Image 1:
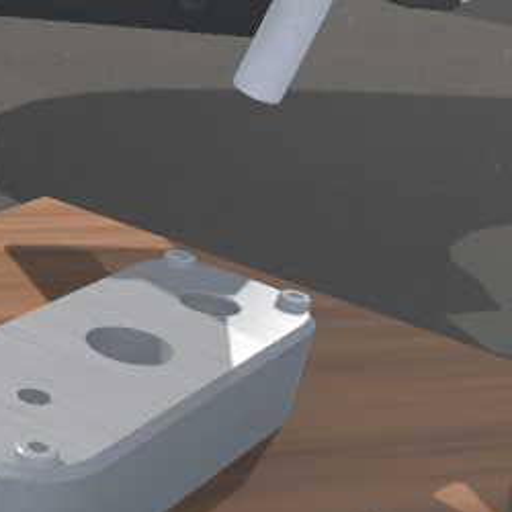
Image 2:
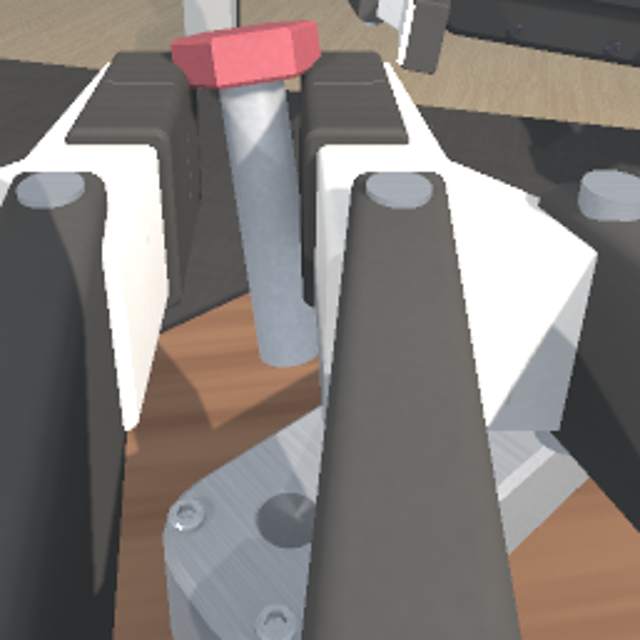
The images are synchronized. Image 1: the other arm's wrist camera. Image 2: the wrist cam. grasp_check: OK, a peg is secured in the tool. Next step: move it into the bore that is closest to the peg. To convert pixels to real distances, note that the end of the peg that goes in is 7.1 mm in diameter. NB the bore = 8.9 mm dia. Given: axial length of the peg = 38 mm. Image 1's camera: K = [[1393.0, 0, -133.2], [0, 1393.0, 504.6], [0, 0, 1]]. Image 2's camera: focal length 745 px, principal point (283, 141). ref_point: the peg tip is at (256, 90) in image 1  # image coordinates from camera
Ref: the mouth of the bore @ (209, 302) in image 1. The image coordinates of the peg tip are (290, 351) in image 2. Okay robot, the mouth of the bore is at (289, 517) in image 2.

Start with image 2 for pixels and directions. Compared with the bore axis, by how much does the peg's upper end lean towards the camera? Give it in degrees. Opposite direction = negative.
-11.4

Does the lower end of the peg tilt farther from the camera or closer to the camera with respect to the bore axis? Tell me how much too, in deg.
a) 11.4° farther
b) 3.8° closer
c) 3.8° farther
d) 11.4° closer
d

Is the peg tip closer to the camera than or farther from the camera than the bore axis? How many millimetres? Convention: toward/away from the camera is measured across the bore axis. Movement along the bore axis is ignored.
2.7 mm closer

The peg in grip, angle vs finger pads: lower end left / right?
right

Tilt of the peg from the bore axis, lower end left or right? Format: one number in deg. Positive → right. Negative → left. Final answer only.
7.8
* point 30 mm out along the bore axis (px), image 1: (263, 101)
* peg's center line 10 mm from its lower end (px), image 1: (291, 22)
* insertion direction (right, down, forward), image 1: [-0.12, 0.85, 0.51]
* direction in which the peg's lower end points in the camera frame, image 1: [-0.29, 0.72, 0.63]
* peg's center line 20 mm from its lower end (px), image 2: (266, 189)
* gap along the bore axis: 30.8 mm
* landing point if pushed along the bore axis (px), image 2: (289, 534)
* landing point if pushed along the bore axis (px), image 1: (202, 295)

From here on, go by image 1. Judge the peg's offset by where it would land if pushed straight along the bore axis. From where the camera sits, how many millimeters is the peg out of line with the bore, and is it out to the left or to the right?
1.3 mm, to the left

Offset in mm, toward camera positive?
-2.4 mm

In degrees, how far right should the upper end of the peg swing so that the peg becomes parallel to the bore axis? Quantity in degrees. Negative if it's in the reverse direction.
-12.3

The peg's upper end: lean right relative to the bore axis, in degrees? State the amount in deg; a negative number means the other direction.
12.3
